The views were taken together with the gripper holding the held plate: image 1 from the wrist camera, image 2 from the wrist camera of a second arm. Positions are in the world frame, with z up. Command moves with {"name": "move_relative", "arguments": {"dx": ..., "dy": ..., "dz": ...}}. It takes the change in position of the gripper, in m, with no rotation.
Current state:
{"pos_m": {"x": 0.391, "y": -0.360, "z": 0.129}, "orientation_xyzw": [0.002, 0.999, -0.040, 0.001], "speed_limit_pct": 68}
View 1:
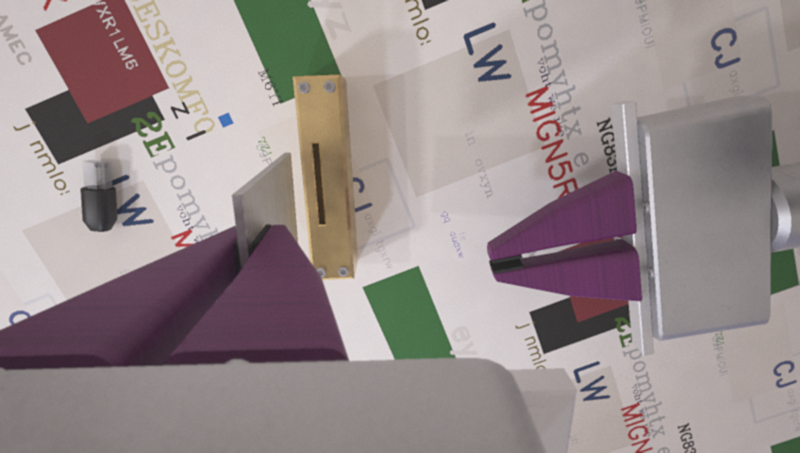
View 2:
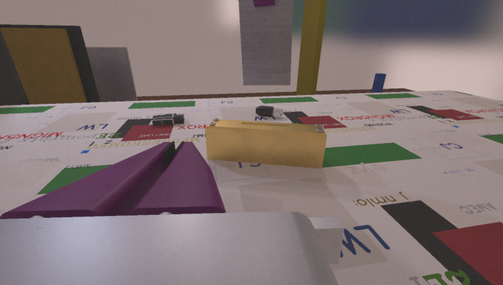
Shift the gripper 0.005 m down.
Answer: {"name": "move_relative", "arguments": {"dx": 0.000, "dy": 0.000, "dz": -0.005}}
